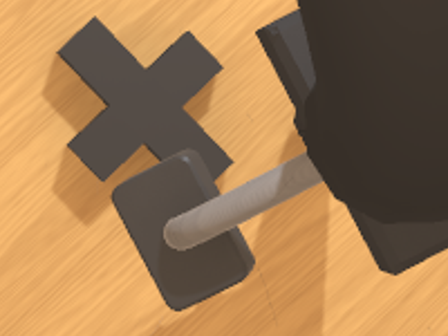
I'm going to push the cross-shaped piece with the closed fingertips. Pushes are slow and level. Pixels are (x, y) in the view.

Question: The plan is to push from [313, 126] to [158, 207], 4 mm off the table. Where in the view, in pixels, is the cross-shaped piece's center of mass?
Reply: [144, 106]

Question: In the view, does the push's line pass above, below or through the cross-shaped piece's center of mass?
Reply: Below it

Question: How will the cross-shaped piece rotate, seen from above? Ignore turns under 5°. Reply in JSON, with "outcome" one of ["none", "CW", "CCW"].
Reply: {"outcome": "CW"}
